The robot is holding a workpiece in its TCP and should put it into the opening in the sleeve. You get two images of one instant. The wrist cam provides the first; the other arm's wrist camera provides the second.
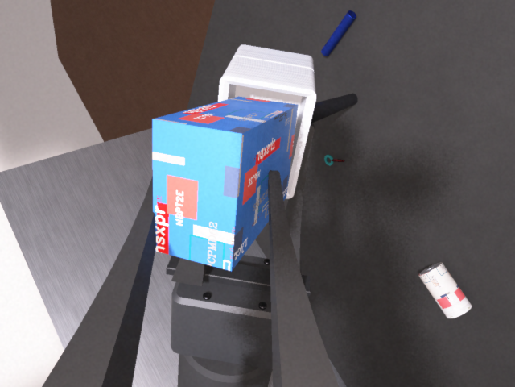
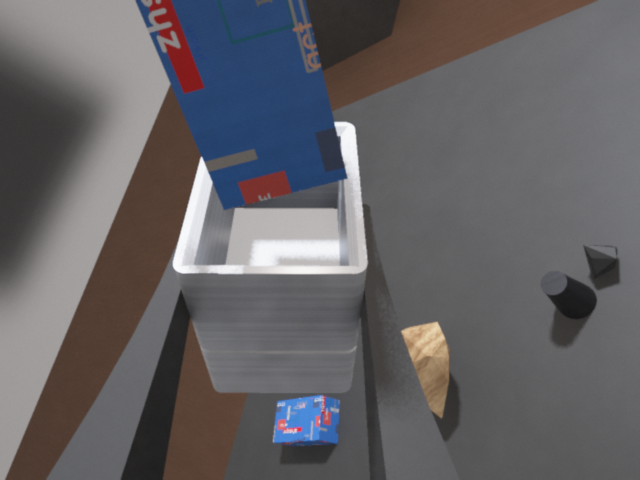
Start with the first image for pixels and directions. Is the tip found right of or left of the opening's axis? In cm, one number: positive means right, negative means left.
0.20
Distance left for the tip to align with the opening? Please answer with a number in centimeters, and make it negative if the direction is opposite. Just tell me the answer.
0.20
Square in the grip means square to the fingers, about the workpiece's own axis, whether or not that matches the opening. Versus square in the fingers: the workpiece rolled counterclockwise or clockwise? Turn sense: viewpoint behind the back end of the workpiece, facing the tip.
clockwise
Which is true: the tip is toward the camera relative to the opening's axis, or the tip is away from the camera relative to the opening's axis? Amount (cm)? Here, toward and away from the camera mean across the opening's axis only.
0.21 cm toward
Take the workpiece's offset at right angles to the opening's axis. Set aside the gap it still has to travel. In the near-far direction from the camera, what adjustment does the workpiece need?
Move it farther from the camera.
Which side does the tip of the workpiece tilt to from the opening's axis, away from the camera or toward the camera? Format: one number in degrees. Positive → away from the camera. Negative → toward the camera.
12
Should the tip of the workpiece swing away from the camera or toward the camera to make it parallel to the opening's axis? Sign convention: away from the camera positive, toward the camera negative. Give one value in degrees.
-12
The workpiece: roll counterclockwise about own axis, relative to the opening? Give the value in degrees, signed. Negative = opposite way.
5
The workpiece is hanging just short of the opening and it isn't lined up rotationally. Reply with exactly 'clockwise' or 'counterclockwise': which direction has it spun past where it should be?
counterclockwise
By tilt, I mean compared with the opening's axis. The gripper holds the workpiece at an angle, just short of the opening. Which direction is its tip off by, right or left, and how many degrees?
Right, 15 degrees
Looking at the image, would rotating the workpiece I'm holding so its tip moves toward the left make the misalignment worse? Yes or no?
No
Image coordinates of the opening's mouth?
(259, 142)
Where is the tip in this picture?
(263, 147)
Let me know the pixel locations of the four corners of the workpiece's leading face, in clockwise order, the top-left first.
(238, 96), (298, 104), (286, 197), (232, 186)
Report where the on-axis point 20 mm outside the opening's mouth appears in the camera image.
(255, 164)
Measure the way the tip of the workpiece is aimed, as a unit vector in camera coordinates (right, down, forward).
[0.31, -0.32, 0.90]
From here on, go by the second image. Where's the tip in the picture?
(284, 153)
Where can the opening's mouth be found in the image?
(277, 185)
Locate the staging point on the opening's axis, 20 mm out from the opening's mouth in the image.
(272, 115)
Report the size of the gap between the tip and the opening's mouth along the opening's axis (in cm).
0.83
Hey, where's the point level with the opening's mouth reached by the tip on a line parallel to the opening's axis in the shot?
(285, 180)
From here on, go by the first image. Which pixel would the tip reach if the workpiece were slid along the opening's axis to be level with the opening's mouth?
(264, 139)
